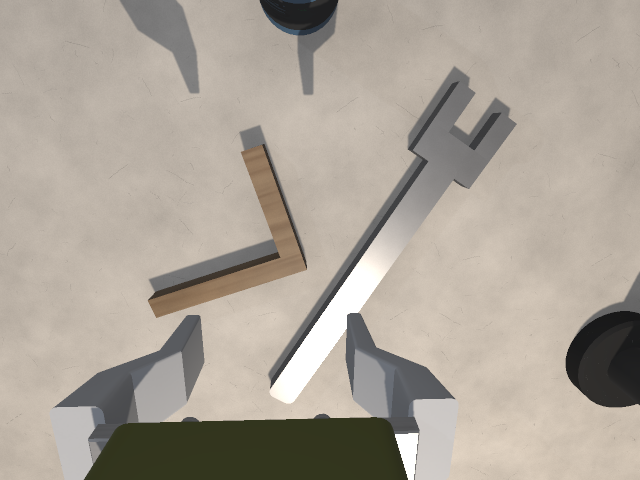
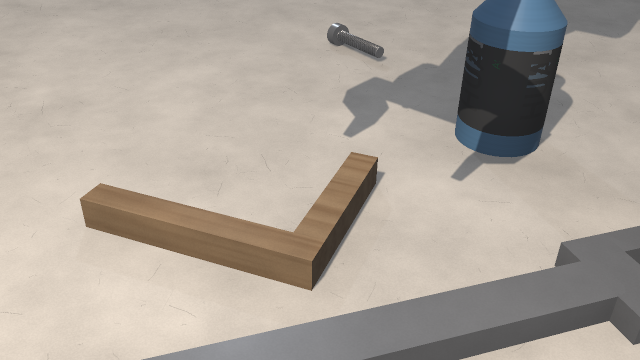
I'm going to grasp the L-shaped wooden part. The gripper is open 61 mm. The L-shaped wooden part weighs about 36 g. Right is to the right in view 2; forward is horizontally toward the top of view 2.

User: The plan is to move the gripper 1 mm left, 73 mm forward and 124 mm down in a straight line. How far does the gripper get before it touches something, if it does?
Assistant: All the way
